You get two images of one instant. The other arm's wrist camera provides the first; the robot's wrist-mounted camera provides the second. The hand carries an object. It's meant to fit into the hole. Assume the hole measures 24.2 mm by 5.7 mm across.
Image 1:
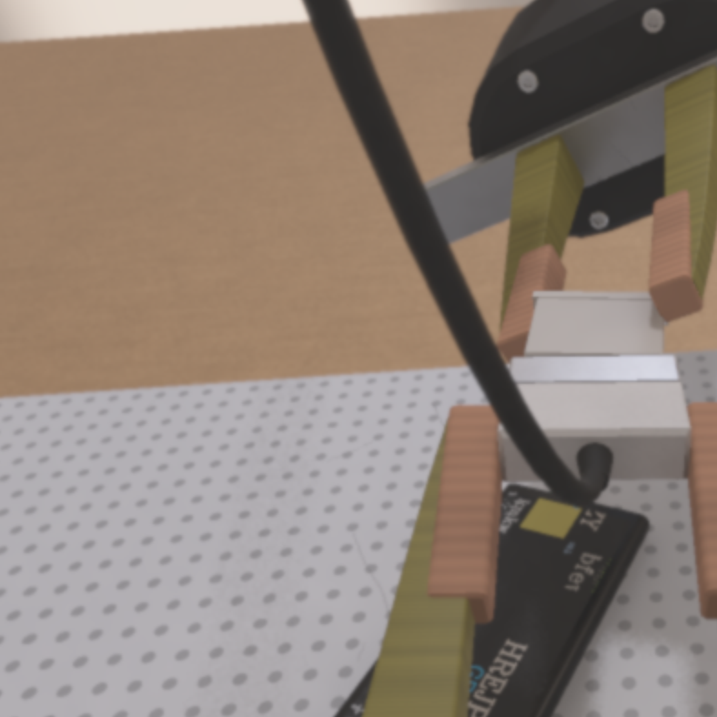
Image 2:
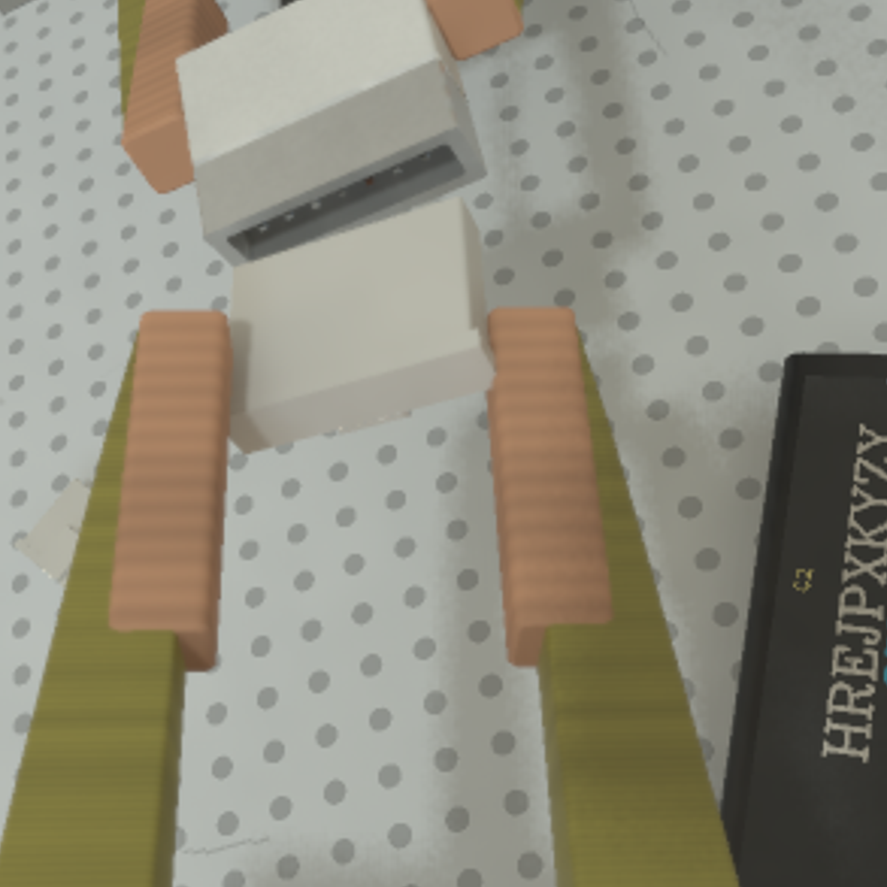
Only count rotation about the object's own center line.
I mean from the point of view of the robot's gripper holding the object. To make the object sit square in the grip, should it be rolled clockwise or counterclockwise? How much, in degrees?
24 degrees clockwise
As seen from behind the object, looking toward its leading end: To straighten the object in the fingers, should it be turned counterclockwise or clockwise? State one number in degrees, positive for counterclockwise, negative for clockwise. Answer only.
-24
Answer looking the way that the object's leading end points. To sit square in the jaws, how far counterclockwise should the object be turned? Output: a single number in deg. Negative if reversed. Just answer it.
-24
